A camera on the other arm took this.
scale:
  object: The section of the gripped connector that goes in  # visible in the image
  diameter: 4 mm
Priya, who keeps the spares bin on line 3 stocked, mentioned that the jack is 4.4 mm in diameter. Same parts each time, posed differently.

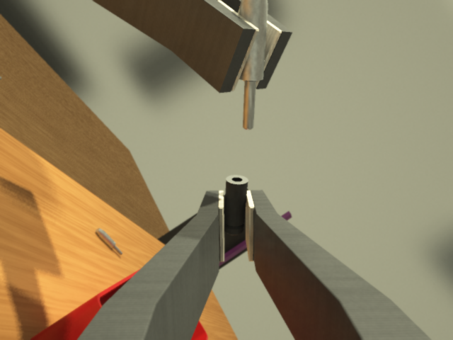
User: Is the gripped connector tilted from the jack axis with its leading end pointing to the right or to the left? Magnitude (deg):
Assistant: 2.0 deg right
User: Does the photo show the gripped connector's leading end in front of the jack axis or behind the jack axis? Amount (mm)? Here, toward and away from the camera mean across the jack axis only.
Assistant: 2.5 mm in front
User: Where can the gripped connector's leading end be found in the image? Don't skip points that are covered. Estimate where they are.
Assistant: (248, 128)
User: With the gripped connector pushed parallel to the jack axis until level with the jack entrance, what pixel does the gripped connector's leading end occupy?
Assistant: (243, 182)
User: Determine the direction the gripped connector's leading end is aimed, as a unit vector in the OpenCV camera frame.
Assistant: [-0.02, 0.91, 0.41]
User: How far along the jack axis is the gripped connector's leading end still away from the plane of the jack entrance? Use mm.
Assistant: 21.9 mm

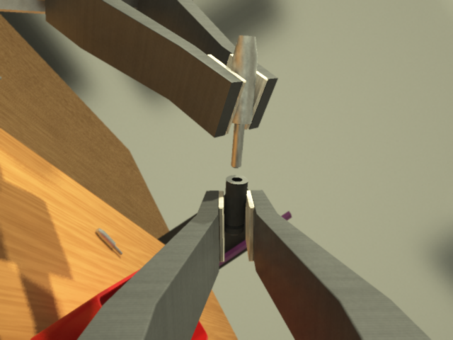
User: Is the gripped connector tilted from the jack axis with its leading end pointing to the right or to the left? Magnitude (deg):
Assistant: 0.7 deg left
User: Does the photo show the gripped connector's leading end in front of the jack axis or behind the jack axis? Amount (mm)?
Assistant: 0.8 mm in front
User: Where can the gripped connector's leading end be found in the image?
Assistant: (235, 167)
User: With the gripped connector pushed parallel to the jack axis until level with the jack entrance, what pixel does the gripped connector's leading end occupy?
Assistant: (235, 180)
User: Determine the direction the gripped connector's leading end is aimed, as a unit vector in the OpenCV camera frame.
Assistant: [-0.07, 0.94, 0.33]
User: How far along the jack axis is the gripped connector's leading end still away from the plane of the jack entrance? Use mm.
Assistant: 5.6 mm
